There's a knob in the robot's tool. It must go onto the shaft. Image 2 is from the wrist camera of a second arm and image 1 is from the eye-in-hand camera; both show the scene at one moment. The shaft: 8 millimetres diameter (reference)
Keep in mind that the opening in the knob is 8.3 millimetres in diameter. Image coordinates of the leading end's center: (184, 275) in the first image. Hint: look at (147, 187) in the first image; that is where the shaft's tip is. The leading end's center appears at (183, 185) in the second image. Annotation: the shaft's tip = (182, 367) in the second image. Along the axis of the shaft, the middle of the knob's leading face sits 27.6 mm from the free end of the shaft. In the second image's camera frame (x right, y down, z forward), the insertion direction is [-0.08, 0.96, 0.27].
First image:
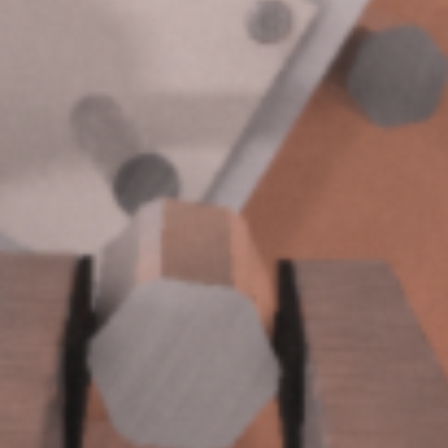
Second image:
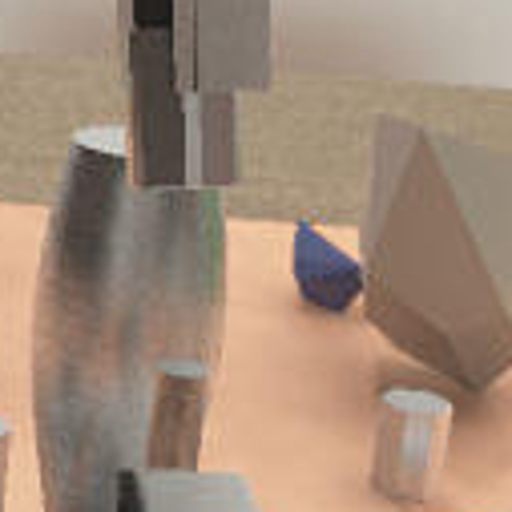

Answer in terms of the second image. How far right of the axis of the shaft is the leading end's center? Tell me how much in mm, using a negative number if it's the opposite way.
-2.9
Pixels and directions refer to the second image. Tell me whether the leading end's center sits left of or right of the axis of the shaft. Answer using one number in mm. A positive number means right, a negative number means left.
-2.9
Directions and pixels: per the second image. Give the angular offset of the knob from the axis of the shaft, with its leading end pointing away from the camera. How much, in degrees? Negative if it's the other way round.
-9
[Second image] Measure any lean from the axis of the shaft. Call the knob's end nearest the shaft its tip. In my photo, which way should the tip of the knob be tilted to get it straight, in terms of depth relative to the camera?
Away from the camera
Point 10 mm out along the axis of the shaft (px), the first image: (162, 207)
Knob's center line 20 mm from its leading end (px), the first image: (183, 354)
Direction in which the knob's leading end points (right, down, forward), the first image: [0.03, -0.22, 0.98]
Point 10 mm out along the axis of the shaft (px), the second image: (190, 303)
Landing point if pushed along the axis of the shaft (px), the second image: (163, 365)
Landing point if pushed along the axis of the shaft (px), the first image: (139, 210)
